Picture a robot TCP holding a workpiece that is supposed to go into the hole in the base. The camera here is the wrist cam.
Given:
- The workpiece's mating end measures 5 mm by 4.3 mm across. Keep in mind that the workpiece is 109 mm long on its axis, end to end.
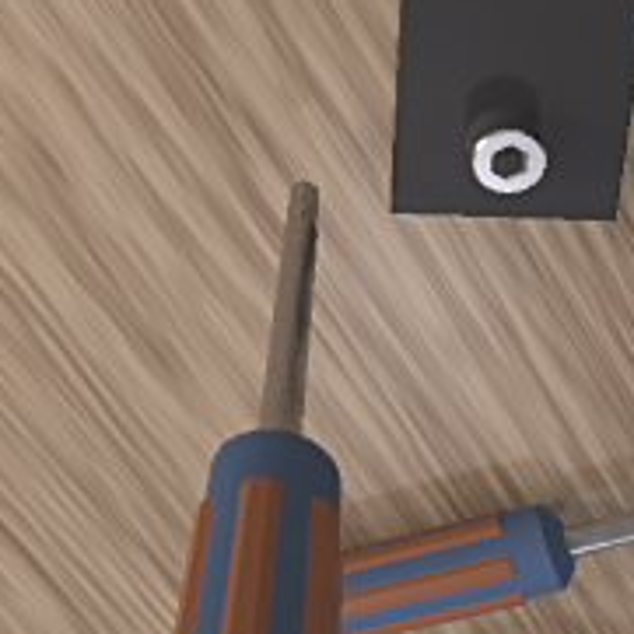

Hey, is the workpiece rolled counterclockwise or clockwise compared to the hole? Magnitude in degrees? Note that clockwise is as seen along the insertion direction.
Hard to tell from this view: somewhere between 15 deg clockwise and 14 deg counterclockwise. A closer look or another angle would help.

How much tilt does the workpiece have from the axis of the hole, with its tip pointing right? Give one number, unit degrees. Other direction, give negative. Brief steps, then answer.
Tip at (304, 192)
50 mm back along its center line: (278, 451)
If it were straight, that would be at (294, 450)
The difference has a component of 17.0 px left
At about 9.19 px/mm, that's 17.0 / 9.19 = 1.8 mm
Its tail end leans asin(1.8 / 50) = 2° that way, so its tip points right
Answer: +2

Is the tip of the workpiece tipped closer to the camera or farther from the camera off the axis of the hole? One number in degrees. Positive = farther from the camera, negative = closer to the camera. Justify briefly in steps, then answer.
Tip at (304, 192)
50 mm back along its center line: (278, 451)
If it were straight, that would be at (294, 450)
The difference has a component of 0.1 px closer to the camera
At about 7.12 px/mm, that's 0.1 / 7.12 = 0.0 mm
Its tail end leans asin(0.0 / 50) = 0° that way
Answer: 0

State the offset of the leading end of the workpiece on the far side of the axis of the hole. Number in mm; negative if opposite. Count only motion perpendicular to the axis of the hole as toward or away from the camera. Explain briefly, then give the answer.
Tip at (304, 192), hole at (509, 162)
Gap along the axis ≈ 0.2 mm
Pushed straight in, it lands at (304, 191)
Its miss has a component of 10.5 px farther from the camera
Scale that way ≈ 5.8 px/mm
Offset = 10.5 / 5.8 = 1.8 mm
Answer: +1.8
